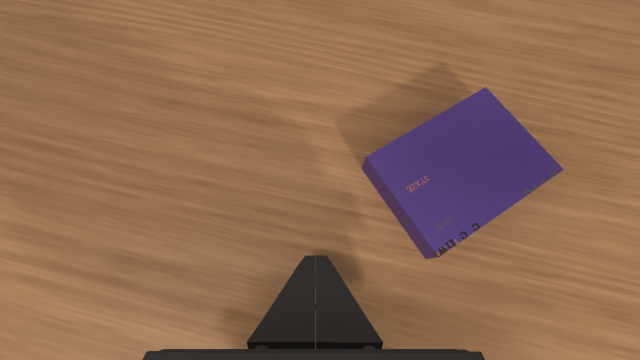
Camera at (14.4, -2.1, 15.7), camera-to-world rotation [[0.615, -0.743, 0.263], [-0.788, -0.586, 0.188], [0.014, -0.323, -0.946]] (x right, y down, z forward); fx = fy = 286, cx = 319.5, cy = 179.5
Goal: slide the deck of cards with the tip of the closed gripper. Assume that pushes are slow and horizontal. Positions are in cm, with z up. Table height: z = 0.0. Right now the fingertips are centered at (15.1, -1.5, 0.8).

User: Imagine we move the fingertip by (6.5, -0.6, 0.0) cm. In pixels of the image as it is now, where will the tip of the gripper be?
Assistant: (395, 169)

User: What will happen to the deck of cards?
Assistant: It slides, and turns clockwise by about 5° (seen from above).
